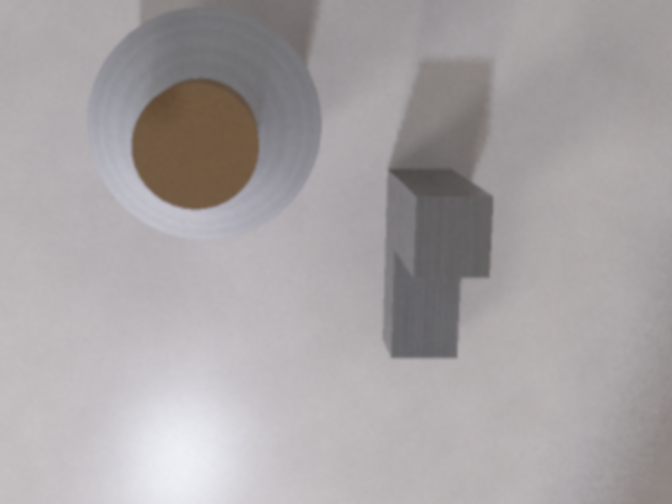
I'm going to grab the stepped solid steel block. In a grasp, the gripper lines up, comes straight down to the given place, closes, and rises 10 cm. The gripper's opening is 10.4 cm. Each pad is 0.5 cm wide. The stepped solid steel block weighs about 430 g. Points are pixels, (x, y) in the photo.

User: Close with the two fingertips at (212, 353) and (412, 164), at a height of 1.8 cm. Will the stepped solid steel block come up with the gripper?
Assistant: No.
